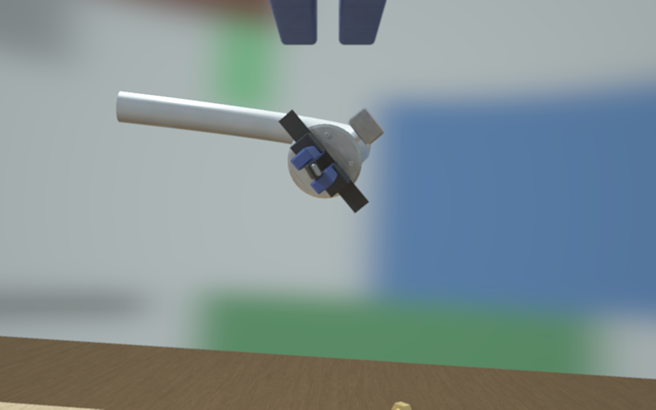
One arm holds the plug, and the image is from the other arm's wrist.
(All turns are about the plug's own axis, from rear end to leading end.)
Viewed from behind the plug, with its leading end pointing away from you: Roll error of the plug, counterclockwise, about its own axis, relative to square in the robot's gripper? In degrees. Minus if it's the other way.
9

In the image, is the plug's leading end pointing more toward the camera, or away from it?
Toward
